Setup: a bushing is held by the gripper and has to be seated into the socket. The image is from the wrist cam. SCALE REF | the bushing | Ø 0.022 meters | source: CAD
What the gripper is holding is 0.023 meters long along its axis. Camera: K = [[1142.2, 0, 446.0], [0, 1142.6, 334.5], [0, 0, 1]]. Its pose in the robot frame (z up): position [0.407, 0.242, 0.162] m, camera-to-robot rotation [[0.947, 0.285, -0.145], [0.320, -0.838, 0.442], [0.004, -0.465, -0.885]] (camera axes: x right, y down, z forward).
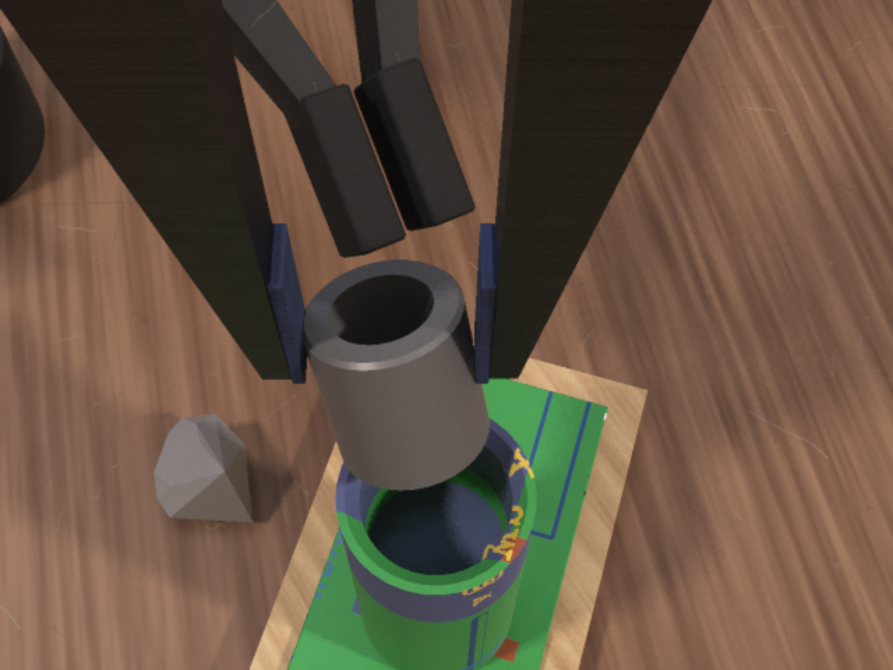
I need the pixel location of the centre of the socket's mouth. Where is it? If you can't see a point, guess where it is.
(435, 495)
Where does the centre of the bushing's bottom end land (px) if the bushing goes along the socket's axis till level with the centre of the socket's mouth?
(414, 443)
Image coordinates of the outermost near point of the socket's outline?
(438, 571)
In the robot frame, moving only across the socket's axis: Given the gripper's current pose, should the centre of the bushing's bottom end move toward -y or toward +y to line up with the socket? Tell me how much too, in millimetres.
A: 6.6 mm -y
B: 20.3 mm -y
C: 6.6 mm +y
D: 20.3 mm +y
A
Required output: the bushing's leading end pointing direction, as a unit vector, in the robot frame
[0.28, -0.28, -0.92]
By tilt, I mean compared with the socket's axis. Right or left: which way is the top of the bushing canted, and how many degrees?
Left, 9 degrees
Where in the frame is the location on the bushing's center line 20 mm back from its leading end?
(386, 327)
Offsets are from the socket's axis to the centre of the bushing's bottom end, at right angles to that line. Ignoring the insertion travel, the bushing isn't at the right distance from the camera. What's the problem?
It's too far from the camera.
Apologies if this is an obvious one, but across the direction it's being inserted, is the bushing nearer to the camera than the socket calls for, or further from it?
further
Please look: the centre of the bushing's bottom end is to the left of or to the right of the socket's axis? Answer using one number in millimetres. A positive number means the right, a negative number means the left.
-2.8
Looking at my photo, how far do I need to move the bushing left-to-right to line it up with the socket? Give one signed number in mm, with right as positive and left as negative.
+2.8 mm
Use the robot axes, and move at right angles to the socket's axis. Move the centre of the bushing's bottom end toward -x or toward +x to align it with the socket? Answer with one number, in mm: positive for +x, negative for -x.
5.6
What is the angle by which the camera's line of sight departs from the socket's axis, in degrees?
20°
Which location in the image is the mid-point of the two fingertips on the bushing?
(391, 355)
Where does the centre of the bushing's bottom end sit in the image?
(414, 431)
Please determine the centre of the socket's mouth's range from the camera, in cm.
16.6 cm
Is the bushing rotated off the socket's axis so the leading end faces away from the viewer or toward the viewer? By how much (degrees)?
Toward, 22°
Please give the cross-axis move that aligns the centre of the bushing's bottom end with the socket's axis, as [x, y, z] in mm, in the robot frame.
[5.6, -6.6, 0.0]
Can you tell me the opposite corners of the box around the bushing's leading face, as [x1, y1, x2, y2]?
[339, 378, 489, 490]
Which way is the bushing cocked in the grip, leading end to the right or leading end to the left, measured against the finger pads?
Right
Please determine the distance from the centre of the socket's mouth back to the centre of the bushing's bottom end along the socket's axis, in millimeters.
4.5 mm
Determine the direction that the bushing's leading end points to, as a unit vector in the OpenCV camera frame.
[0.17, 0.74, 0.65]
